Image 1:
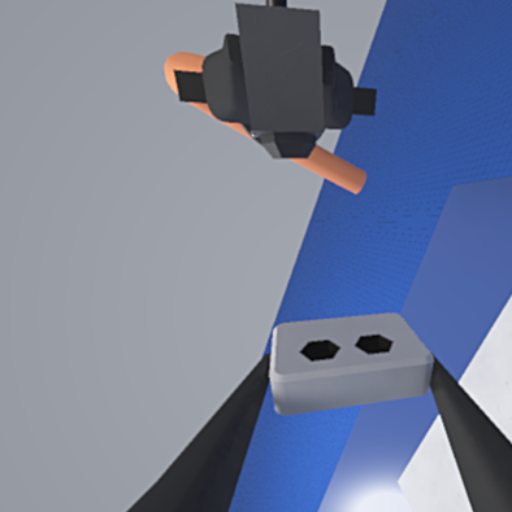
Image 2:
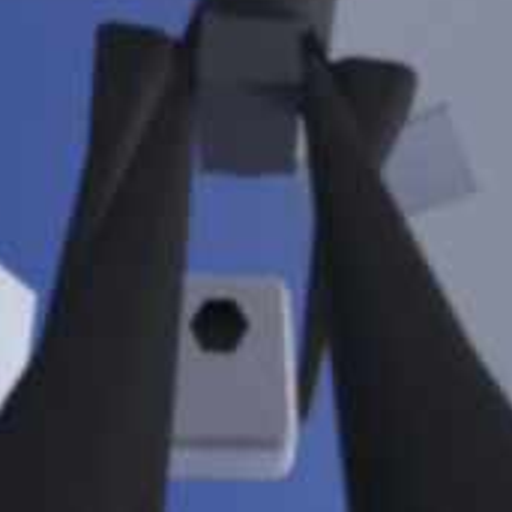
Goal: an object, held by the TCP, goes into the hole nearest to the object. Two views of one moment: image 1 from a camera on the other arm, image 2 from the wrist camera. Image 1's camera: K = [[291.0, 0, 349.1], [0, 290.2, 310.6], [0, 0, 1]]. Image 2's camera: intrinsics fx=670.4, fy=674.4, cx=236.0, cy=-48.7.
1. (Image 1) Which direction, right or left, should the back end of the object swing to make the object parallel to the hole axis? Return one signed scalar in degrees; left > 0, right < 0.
0
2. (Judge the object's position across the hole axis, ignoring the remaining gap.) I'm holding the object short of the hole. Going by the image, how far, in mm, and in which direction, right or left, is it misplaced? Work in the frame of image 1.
5 mm, left
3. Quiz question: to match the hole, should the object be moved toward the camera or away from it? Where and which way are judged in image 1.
Toward it
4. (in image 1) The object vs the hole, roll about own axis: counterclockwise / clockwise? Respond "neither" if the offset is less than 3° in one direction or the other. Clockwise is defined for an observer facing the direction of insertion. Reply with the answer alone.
neither
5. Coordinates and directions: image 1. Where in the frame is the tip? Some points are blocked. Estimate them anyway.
(290, 158)
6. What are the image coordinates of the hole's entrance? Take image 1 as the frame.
(320, 349)
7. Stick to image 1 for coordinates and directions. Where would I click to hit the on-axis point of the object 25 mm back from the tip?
(280, 40)
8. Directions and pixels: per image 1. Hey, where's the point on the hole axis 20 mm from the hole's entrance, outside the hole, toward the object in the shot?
(317, 299)
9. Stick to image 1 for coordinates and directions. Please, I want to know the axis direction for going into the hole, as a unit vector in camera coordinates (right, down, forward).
[0.01, 0.90, 0.44]
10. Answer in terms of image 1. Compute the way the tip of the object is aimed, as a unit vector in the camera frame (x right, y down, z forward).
[0.00, 0.90, 0.44]
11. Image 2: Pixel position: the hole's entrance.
(219, 324)
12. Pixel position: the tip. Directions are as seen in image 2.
(245, 159)
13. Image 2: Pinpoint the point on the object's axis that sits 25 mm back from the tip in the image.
(249, 61)
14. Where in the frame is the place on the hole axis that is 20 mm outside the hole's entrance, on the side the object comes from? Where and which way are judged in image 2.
(219, 277)
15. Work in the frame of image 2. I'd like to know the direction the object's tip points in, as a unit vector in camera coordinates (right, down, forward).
[-0.02, 0.85, 0.53]
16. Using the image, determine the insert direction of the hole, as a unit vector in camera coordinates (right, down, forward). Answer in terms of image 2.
[-0.02, 0.84, 0.53]
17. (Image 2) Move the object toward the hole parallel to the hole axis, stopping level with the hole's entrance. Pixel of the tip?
(238, 333)
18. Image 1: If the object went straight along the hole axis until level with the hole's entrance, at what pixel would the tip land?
(306, 348)
